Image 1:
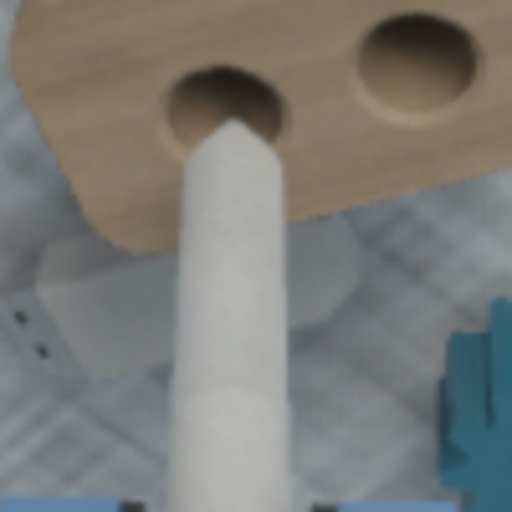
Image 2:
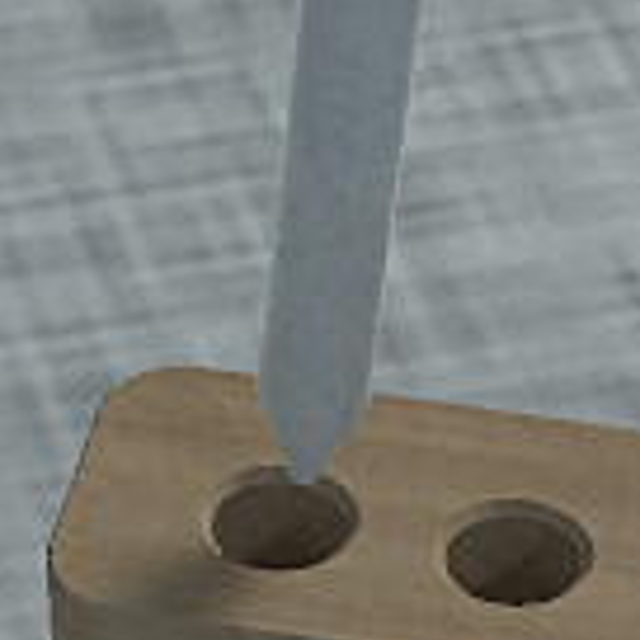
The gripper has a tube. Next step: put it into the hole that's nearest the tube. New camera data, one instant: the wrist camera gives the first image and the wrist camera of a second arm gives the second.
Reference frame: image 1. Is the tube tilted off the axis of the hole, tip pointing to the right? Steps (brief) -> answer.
Tip at (233, 130)
30 mm back along its center line: (230, 343)
If it were straight, that would be at (203, 372)
The difference has a component of 22.8 px to the right
At about 13.9 px/mm, that's 22.8 / 13.9 = 1.6 mm
Its tail end leans asin(1.6 / 30) = 3° that way, so its tip points to the left
Answer: No
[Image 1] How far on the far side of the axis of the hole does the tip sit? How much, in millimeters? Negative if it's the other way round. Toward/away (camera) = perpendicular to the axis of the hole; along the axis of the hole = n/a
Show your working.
Image 1: tip at (233, 130), hole at (223, 121)
Image 2: tip at (302, 475), hole at (279, 517)
Let g be the gap along the axis, d the offset away from image 1's camera, and s the offset to the right in image 1
s ≈ 0.9 mm
In image 1 it looks 0.7 mm out along the axis: 0.58 g + 0.81 d = 0.7
In image 2 it looks 2.9 mm out along the axis: 0.77 g - 0.5 d - 0.4 s = 2.9
Solving: g = 3.3 mm, d = -1.5 mm
Answer: -1.5
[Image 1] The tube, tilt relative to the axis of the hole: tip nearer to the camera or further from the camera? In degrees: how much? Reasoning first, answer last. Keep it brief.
If it were straight, the tube would be seen about 36° from end-on
It's seen about 30° from end-on
Its tail end leans 36 - 30 = 6° nearer to the camera, so its tip points further from the camera
Answer: Further, 6°
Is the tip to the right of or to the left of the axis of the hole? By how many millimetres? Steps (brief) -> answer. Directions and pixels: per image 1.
Tip at (233, 130), hole at (223, 121)
Gap along the axis ≈ 3.3 mm
Pushed straight in, it lands at (236, 108)
Its miss has a component of 11.2 px to the right
Scale that way ≈ 11.76 px/mm
Offset = 11.2 / 11.76 = 1.0 mm
Answer: Right, 1.0 mm
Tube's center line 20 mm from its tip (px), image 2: (332, 236)
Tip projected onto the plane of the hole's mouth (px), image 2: (302, 512)
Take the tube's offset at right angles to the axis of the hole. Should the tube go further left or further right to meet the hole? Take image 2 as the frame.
left
